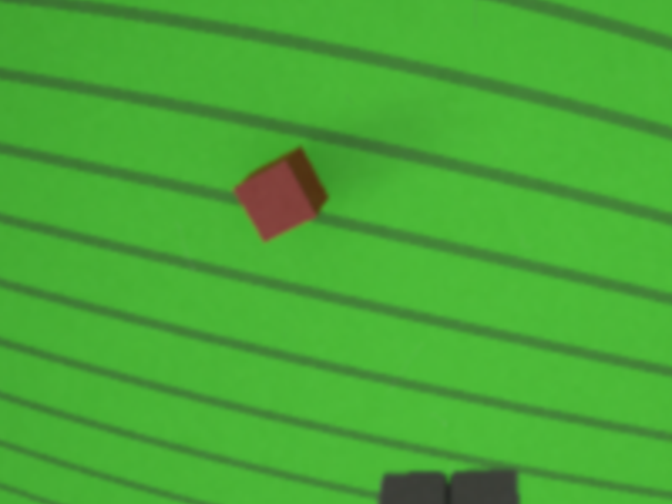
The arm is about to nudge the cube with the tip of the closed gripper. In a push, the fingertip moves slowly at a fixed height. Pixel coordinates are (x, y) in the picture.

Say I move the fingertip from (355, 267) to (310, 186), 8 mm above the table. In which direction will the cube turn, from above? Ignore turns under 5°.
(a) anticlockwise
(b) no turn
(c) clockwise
a

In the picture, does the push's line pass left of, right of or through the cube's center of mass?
Right of it

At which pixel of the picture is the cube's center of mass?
(282, 193)

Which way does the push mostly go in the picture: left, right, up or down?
up
